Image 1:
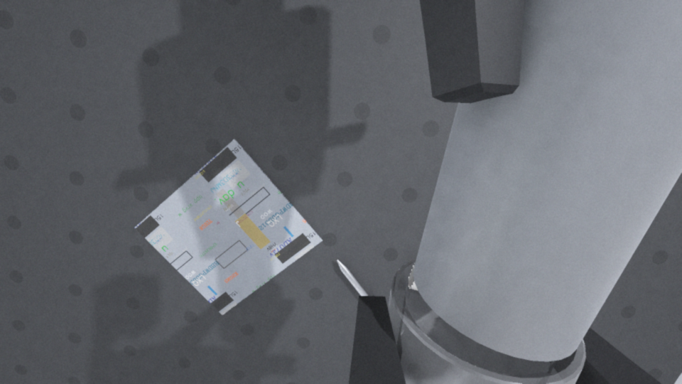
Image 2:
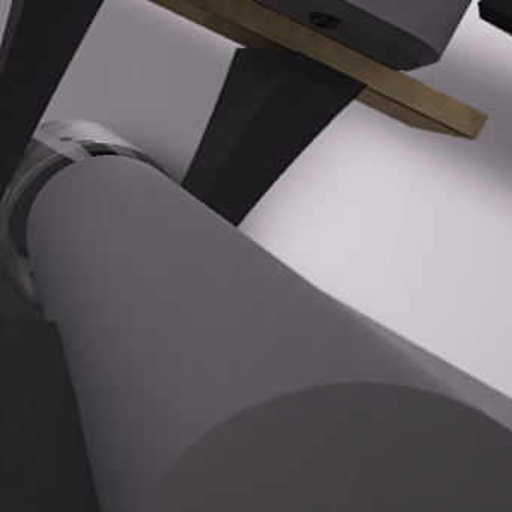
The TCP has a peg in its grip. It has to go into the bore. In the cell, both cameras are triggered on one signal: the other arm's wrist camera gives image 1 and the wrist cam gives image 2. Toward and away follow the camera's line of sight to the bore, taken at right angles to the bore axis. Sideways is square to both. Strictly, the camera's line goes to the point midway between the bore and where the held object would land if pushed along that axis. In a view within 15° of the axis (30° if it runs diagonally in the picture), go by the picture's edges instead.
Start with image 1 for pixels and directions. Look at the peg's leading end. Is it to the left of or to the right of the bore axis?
Right
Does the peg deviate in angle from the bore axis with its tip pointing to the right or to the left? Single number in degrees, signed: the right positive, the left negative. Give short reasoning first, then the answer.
Tip at [487, 292]
50 mm back along its center line: [594, 23]
If it were straight, that would be at [565, 21]
The difference has a component of 30.8 px to the right
At about 8.59 px/mm, that's 30.8 / 8.59 = 3.6 mm
Its tail end leans asin(3.6 / 50) = 4° that way, so its tip points to the left
Final answer: -4
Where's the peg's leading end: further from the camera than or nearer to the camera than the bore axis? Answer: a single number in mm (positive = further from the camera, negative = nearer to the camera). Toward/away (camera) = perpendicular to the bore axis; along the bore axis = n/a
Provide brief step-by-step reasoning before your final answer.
Image 1: tip at [487, 292], bore at [477, 300]
Image 2: tip at [107, 234], bore at [95, 236]
Let g be the gap along the axis, d the offset away from image 1's camera, and s the offset to the right in image 1
s ≈ 1.5 mm
In image 1 it looks 2.4 mm out along the axis: 0.81 g + 0.59 d - 0.01 s = 2.4
In image 2 it looks 2.1 mm across the axis (right is positive): -0.99 d + 0.11 s = 2.1
Solving: g = 4.4 mm, d = -2.0 mm
Final answer: -2.0
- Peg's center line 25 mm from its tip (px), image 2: [147, 292]
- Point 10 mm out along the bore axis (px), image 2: [111, 258]
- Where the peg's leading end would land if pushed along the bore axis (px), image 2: [100, 226]
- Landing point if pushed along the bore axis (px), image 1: [482, 309]
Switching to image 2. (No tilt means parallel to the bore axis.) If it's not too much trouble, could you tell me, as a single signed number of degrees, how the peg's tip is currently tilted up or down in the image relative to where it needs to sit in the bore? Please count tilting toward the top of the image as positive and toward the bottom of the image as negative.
-2°
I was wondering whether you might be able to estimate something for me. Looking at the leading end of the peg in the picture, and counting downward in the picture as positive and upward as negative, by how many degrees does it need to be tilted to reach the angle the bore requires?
-2°
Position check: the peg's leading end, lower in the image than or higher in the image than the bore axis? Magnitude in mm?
2.3 mm higher
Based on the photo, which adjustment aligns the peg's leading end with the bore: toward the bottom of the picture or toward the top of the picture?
Down
